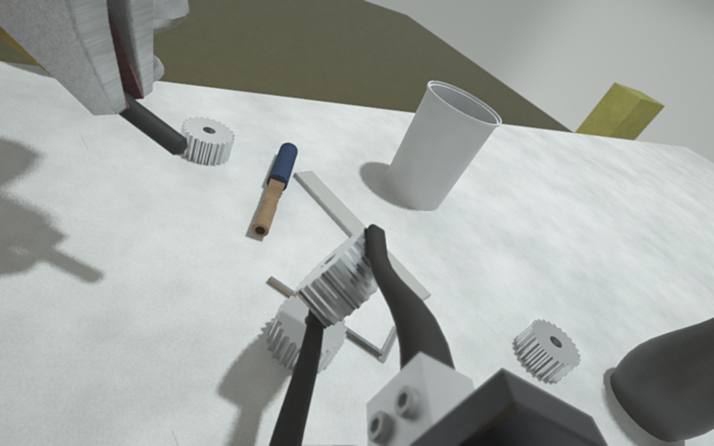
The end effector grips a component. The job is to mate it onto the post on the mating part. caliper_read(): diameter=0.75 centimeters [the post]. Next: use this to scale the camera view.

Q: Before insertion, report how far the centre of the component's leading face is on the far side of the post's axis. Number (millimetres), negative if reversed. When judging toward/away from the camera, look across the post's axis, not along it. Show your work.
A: Leading end at [328, 261], post at [183, 149]
Gap along the axis ≈ 63.8 mm
Pushed straight on, it lands at [178, 148]
Its miss has a component of 4.5 px closer to the camera
Scale that way ≈ 0.93 px/mm
Offset = 4.5 / 0.93 = 4.8 mm
Answer: -4.8
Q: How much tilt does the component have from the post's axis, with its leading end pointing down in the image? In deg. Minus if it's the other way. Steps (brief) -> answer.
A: Leading end at [328, 261]
10 mm back along its center line: [346, 281]
If it were straight, that would be at [350, 277]
The difference has a component of 5.5 px down in the image
At about 2.83 px/mm, that's 5.5 / 2.83 = 1.9 mm
Its tail end leans asin(1.9 / 10) = 11° that way, so its leading end points up in the image
Answer: -11
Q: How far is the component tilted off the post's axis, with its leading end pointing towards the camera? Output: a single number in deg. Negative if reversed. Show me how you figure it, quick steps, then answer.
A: Leading end at [328, 261]
10 mm back along its center line: [346, 281]
If it were straight, that would be at [350, 277]
The difference has a component of 0.1 px farther from the camera
At about 0.49 px/mm, that's 0.1 / 0.49 = 0.2 mm
Its tail end leans asin(0.2 / 10) = 1° that way, so its leading end points closer to the camera
Answer: 1
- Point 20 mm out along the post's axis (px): [230, 184]
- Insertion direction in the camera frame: [-0.79, -0.61, -0.10]
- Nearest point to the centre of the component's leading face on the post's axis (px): [328, 258]
